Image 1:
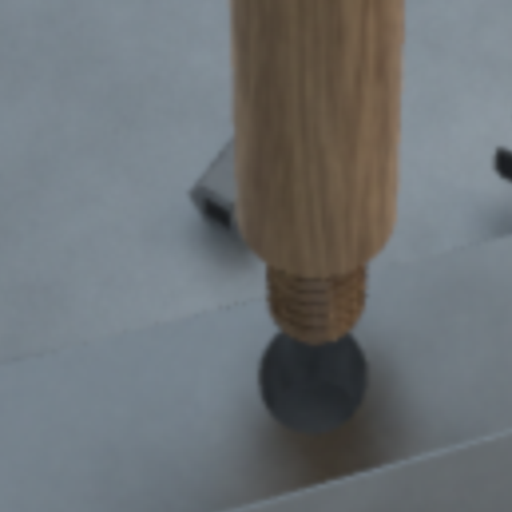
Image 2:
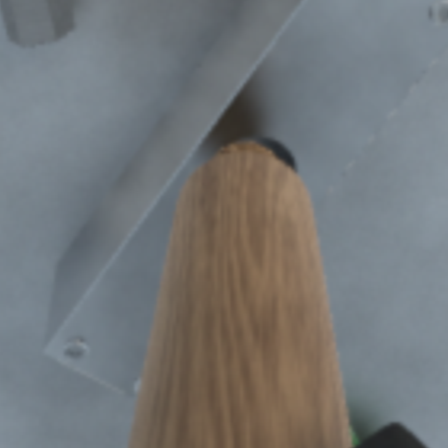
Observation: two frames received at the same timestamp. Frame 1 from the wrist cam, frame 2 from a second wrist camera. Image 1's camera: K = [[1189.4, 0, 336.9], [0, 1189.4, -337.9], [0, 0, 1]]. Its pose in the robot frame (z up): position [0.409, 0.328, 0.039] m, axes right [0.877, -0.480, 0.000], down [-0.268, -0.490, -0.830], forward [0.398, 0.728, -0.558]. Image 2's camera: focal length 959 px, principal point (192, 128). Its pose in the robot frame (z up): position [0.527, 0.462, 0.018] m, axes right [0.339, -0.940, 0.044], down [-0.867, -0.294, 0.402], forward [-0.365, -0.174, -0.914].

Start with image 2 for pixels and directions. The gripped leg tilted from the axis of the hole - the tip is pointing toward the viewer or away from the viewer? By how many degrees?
Away, 8.5°
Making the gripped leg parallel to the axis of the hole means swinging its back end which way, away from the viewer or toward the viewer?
Away
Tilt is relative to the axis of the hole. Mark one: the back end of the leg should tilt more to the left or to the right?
right
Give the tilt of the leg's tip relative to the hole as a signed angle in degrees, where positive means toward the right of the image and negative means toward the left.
+4.1°
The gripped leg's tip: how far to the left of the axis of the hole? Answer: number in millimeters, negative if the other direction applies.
2.3
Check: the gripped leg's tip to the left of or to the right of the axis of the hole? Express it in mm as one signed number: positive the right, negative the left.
-2.3
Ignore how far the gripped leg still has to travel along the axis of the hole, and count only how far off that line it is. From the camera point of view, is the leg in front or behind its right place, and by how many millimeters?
In front, 5.4 mm
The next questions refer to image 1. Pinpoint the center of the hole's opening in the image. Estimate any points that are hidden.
(313, 374)
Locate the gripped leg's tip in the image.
(316, 299)
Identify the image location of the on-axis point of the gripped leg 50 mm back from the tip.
(317, 52)
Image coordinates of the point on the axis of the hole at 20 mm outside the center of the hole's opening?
(311, 307)
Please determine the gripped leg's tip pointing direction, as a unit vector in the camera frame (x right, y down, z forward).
[-0.01, 0.91, 0.42]
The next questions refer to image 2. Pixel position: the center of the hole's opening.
(255, 174)
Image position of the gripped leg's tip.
(244, 178)
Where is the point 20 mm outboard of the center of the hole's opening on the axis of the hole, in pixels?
(266, 221)
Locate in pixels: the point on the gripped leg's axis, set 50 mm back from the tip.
(242, 292)
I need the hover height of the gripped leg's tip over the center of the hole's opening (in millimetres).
11.4 mm
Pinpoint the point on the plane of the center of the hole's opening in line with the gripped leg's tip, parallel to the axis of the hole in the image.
(239, 153)
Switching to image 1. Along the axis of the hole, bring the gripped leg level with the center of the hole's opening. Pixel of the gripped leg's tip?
(317, 336)
